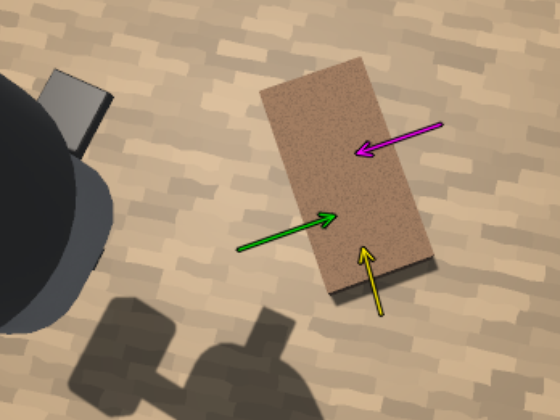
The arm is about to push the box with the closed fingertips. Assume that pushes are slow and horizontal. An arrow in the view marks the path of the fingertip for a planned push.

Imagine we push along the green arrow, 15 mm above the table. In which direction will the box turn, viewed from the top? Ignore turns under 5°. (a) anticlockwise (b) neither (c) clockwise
a
